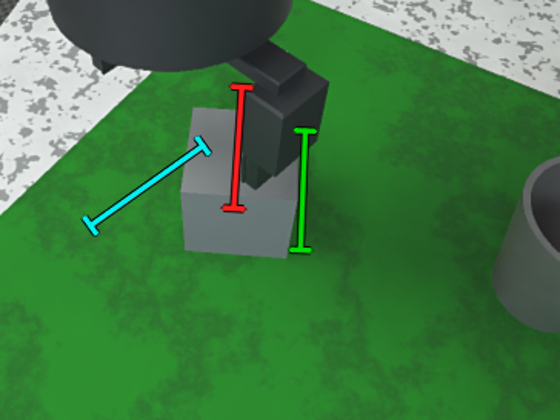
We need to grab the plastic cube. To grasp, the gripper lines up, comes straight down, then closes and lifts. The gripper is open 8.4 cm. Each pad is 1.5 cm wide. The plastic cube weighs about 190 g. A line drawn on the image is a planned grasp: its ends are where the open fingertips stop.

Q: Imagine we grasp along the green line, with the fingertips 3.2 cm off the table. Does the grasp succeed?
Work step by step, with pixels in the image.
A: Open fingertips: (300, 250) and (305, 130)
Way in: clear.
The fingers overlap it by 2.7 cm from their tips.
Width at the pads: 5.8 cm
Once gripped, the pads press on it about 10° from head-on.
Weight: about 190 g
Center of mass: (240, 183), 3.0 cm horizontally from the middle of where it's gripped
The pads can hold that.
Answer: Yes.
